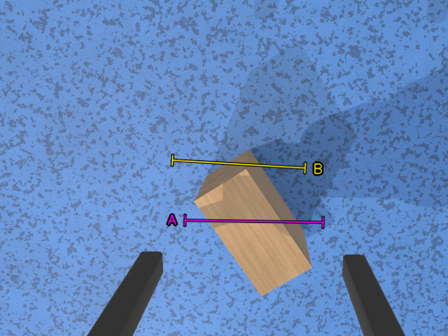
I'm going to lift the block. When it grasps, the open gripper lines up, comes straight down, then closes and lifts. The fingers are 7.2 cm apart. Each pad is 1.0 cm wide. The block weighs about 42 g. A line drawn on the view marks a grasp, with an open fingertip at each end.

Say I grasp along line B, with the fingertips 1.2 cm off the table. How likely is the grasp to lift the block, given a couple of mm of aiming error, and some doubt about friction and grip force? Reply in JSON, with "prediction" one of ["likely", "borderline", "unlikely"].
{"prediction": "unlikely"}
